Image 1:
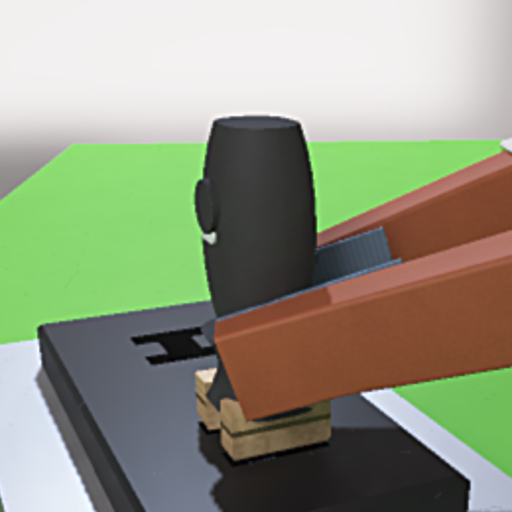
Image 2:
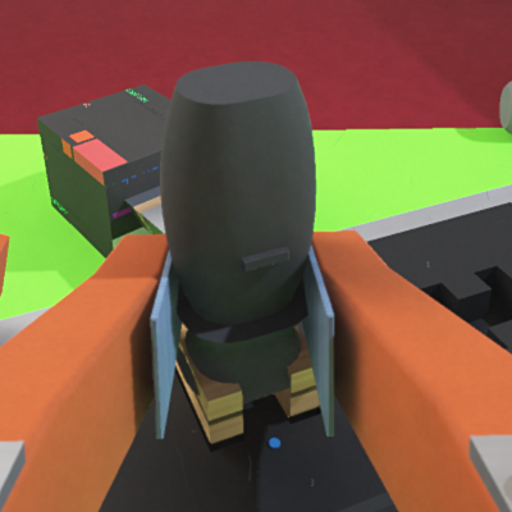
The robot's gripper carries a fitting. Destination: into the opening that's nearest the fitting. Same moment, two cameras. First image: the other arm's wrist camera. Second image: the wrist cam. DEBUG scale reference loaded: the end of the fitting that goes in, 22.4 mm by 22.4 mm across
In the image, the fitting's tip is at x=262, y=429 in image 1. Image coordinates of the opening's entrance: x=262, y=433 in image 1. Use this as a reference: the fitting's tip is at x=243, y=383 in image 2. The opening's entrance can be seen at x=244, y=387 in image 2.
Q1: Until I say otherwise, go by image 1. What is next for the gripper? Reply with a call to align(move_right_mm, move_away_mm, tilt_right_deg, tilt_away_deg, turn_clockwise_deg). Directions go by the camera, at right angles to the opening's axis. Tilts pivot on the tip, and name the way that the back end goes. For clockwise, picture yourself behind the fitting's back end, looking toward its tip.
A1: align(-0.1, 0.1, 0, 0, 0)
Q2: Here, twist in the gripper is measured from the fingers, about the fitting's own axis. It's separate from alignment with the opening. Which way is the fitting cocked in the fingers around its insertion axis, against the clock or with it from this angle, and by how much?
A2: Against the clock, 22°
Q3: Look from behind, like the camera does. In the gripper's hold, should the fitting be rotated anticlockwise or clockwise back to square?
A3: It should be rotated clockwise by 22 degrees.
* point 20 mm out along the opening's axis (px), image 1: x=260, y=349
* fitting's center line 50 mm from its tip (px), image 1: x=257, y=201
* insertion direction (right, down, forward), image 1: [0.01, 0.90, 0.43]
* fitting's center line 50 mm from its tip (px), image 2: x=238, y=164
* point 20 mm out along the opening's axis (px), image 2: x=242, y=310
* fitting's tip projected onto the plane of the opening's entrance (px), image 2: x=243, y=388
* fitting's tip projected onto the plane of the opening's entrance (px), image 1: x=262, y=434
